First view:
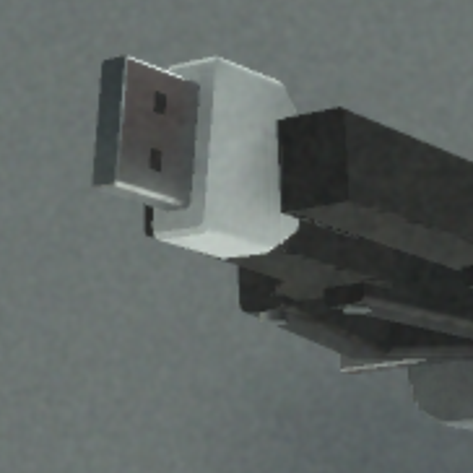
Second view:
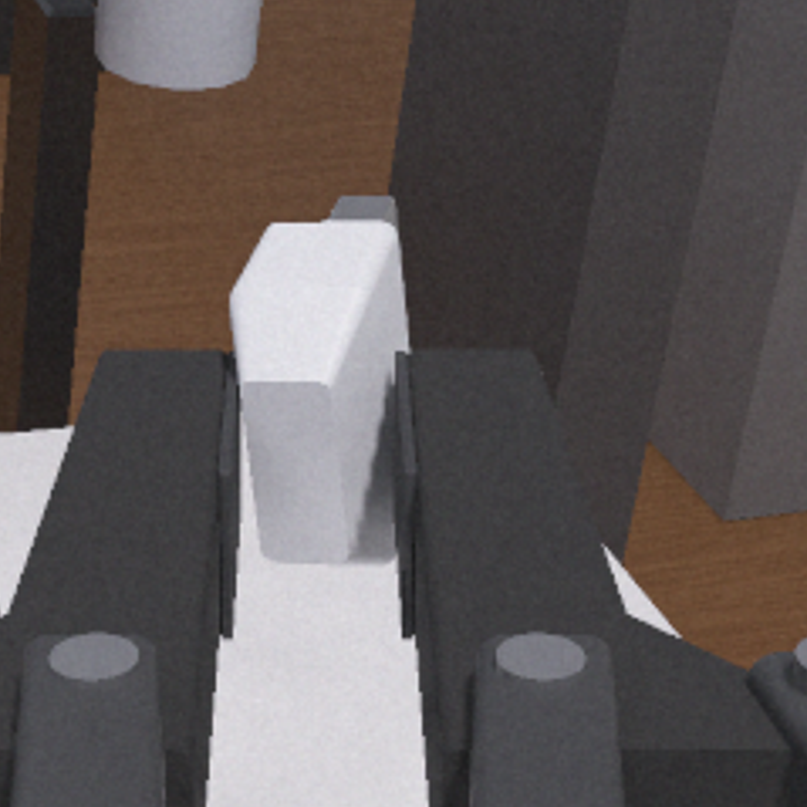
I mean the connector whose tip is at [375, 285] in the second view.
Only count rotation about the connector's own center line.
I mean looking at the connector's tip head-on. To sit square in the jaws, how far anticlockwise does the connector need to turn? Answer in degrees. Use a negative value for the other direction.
6
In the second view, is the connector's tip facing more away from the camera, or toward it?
away
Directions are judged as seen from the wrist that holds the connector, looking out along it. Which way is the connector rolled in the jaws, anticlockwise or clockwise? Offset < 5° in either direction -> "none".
anticlockwise
